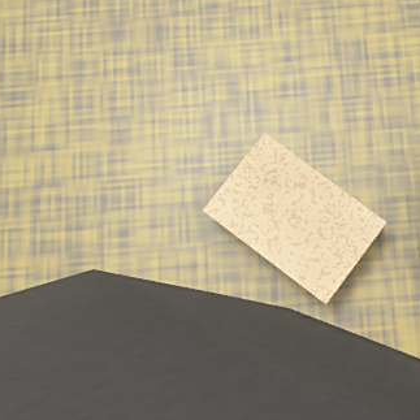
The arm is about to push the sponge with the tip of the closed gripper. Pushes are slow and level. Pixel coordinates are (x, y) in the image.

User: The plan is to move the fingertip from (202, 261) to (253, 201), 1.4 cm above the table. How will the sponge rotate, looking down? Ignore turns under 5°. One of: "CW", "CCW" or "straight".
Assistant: CW
